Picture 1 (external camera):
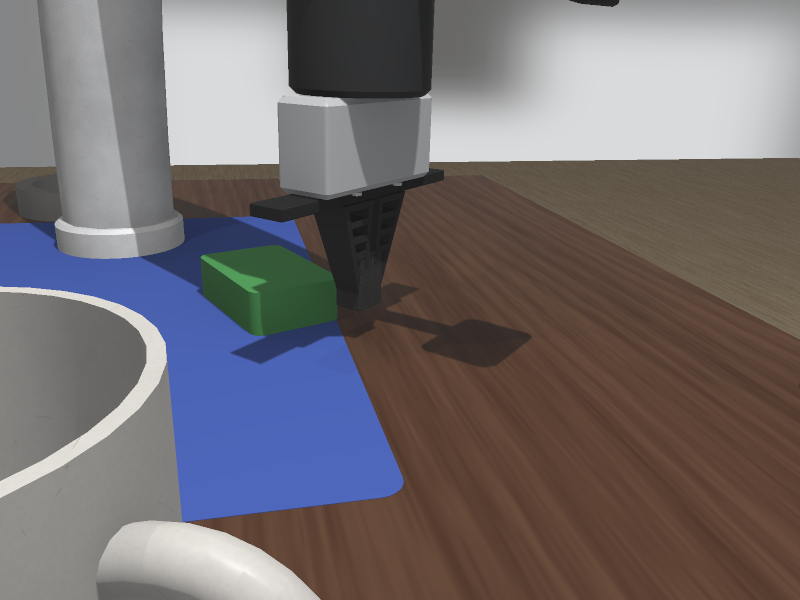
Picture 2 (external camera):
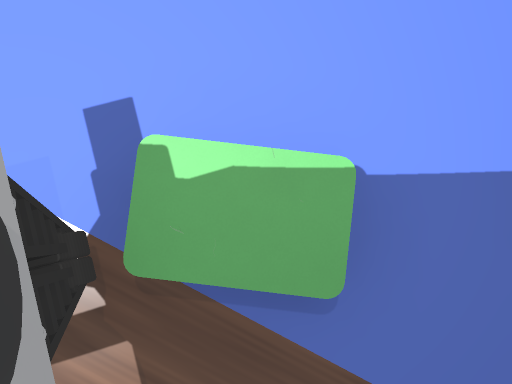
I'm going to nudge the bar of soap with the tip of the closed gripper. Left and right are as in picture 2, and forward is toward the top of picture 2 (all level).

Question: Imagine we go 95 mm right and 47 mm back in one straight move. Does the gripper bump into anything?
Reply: Yes.
